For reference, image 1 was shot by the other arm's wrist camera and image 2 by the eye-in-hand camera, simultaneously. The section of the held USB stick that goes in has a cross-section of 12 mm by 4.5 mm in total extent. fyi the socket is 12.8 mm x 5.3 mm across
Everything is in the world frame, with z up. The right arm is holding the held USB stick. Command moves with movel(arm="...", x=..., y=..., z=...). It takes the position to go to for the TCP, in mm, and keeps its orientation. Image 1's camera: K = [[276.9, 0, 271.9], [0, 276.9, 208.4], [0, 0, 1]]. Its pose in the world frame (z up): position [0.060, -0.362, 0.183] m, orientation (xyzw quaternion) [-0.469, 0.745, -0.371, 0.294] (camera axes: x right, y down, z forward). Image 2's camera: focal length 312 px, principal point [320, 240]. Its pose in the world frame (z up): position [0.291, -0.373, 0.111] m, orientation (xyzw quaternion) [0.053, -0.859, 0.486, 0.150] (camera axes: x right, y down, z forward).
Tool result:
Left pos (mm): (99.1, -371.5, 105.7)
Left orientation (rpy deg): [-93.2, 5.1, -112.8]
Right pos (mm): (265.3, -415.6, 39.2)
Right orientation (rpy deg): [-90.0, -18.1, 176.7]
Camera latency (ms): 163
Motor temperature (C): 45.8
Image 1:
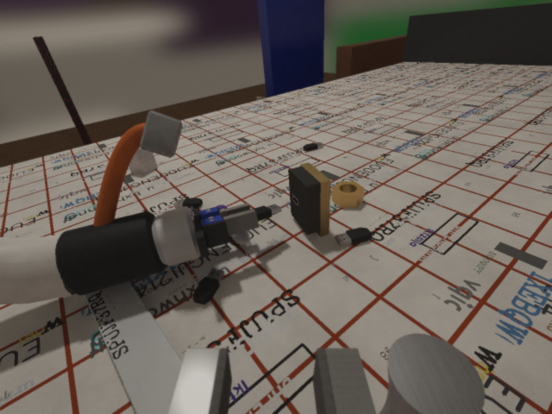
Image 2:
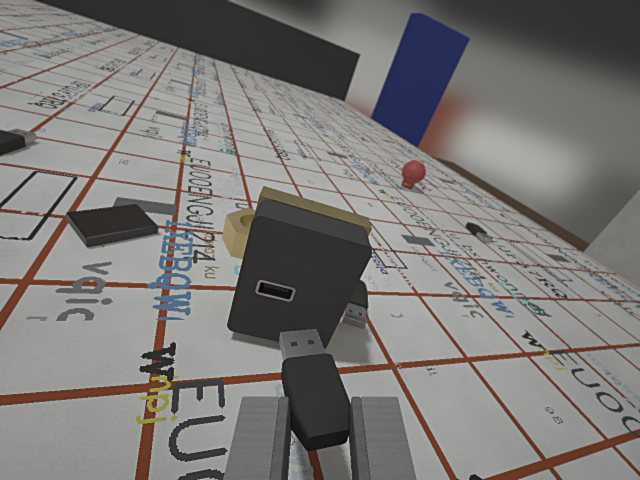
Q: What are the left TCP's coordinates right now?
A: (99.1, -371.5, 105.7)
